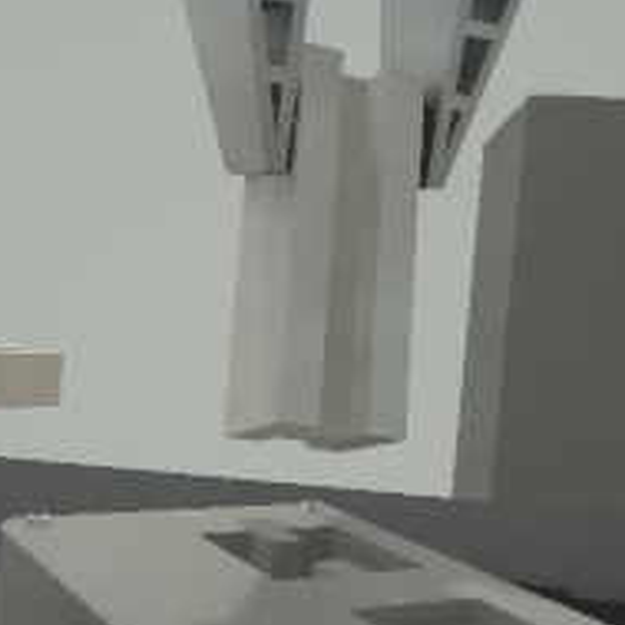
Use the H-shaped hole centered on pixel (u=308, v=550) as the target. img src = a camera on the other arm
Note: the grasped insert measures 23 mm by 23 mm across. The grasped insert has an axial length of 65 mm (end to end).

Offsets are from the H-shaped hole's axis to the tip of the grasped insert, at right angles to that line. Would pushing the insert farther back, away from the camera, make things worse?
Yes

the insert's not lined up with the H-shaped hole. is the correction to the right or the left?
to the right

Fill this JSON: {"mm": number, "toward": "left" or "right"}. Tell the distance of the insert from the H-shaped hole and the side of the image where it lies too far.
{"mm": 0.8, "toward": "left"}

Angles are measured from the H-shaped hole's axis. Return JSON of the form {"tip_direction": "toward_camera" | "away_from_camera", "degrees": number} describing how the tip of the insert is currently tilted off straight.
{"tip_direction": "toward_camera", "degrees": 17}
